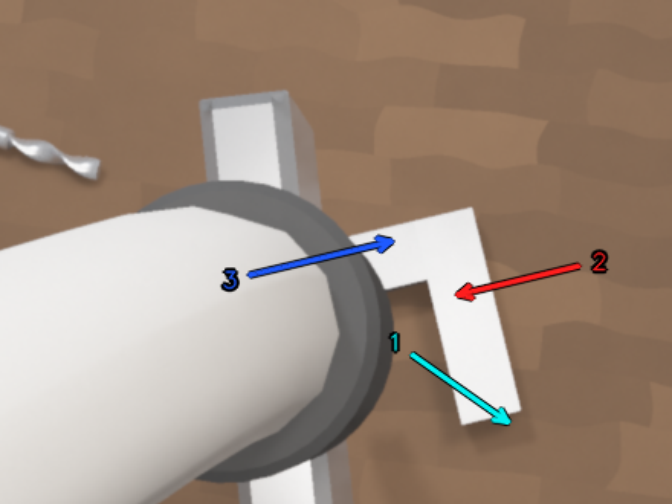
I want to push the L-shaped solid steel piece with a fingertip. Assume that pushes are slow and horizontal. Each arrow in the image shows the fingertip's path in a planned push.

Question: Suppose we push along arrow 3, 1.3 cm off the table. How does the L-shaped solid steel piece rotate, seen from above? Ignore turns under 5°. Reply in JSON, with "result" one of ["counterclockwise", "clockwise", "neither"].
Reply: {"result": "clockwise"}

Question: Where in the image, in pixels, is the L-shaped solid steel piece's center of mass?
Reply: (444, 301)

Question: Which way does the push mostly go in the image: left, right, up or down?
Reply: right

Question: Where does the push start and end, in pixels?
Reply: From (250, 274) to (390, 241)
